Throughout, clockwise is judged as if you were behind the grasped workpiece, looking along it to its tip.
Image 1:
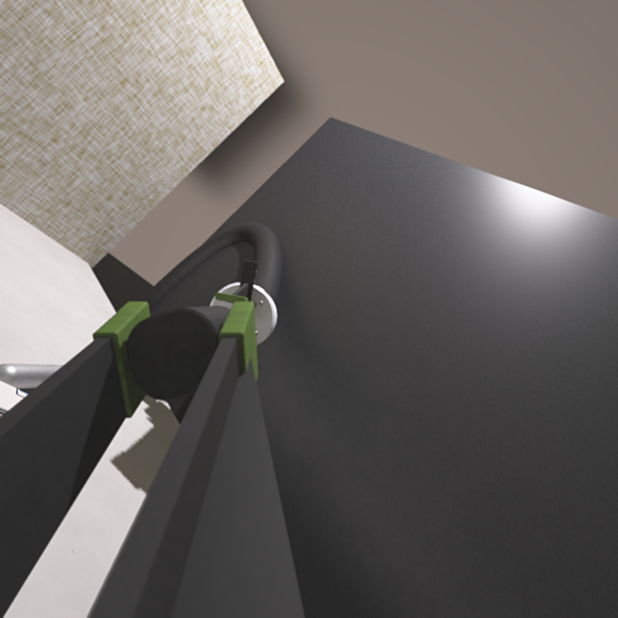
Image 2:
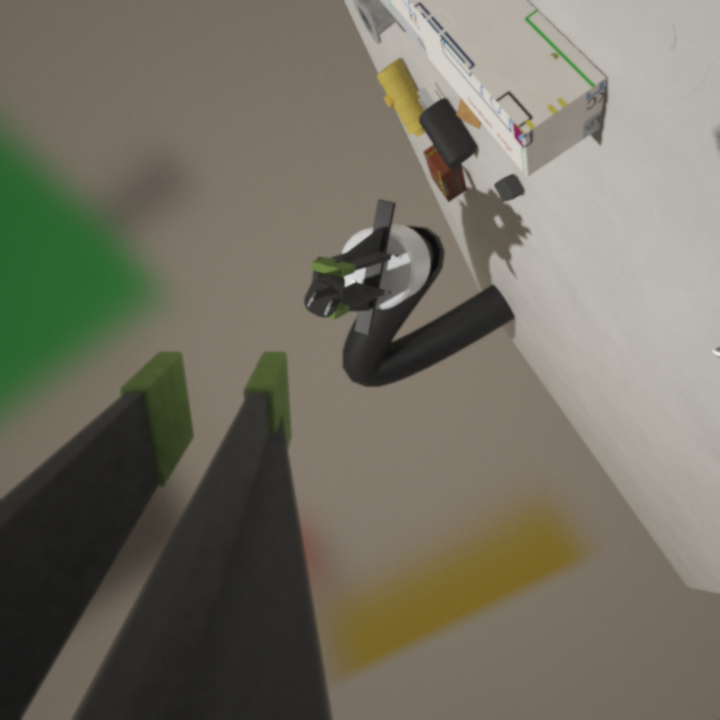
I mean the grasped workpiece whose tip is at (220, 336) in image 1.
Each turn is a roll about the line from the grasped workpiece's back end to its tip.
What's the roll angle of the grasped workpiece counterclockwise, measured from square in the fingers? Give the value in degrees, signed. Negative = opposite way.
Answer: +17

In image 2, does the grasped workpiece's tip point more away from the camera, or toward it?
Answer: toward
